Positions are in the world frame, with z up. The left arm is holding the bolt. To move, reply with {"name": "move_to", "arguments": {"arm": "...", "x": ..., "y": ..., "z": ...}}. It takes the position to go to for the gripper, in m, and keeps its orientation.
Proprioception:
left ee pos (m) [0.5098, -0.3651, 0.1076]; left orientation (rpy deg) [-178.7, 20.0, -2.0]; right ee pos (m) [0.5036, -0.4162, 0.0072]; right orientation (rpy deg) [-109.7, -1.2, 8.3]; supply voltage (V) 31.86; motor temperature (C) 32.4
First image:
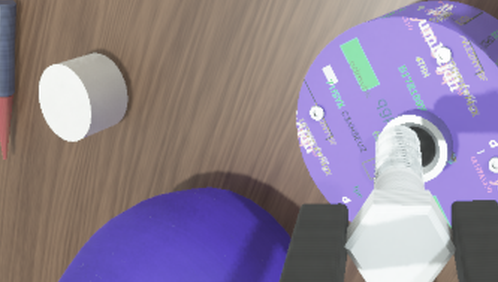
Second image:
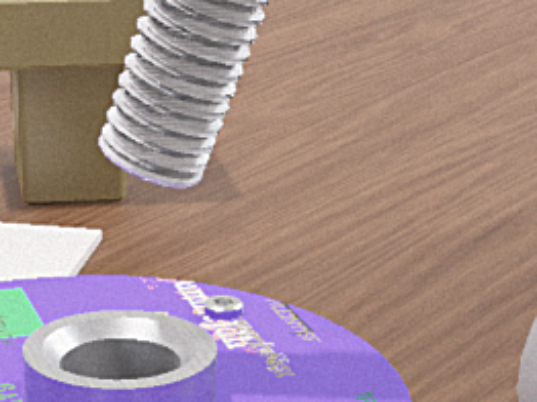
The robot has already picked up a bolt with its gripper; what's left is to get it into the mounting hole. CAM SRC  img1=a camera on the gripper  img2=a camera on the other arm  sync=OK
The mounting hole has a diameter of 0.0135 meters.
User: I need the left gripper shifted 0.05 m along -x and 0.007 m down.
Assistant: {"name": "move_to", "arguments": {"arm": "left", "x": 0.4598, "y": -0.3651, "z": 0.1006}}
